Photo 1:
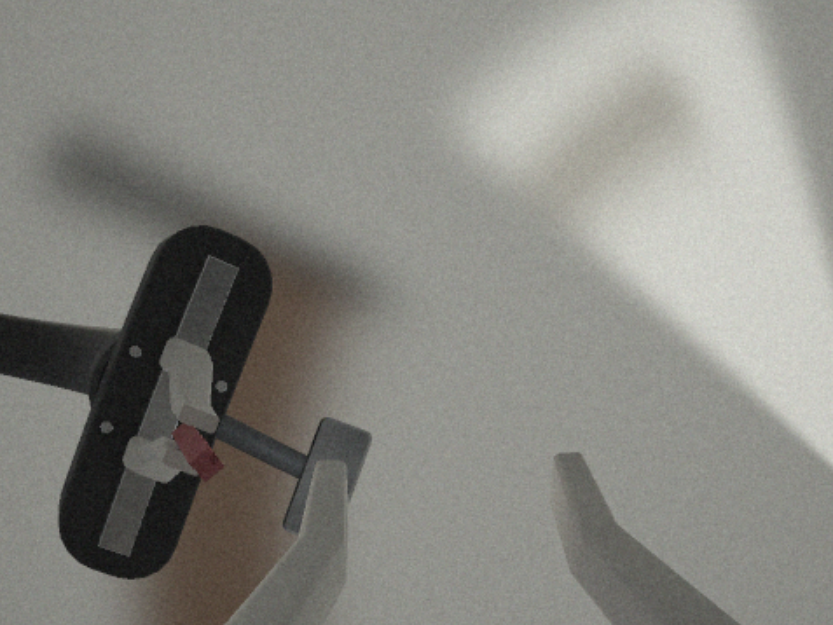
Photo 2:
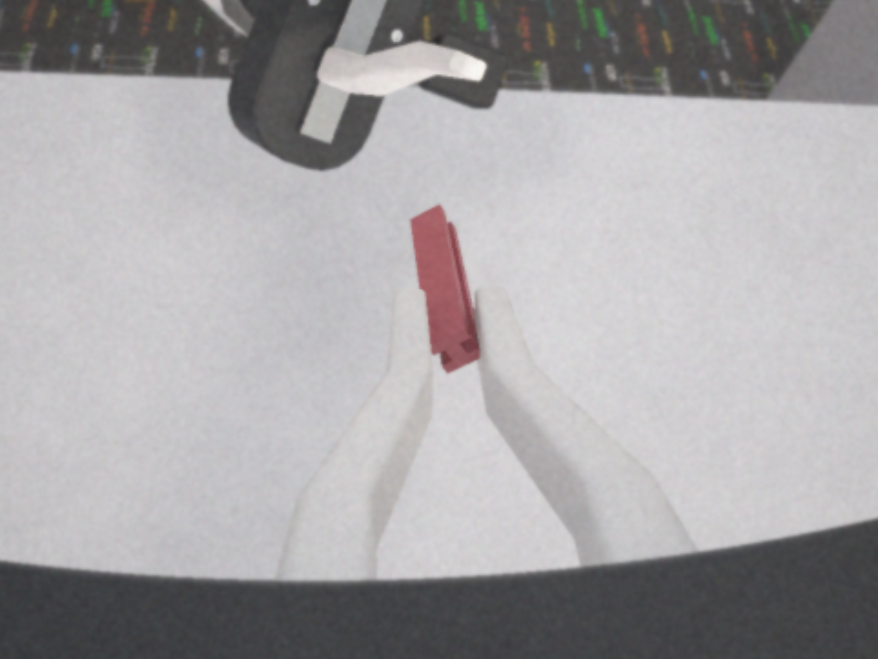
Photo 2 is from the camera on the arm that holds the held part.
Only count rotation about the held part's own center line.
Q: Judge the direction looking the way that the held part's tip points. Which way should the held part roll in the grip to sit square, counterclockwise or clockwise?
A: Clockwise

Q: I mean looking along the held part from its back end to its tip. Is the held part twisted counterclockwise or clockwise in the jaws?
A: Counterclockwise
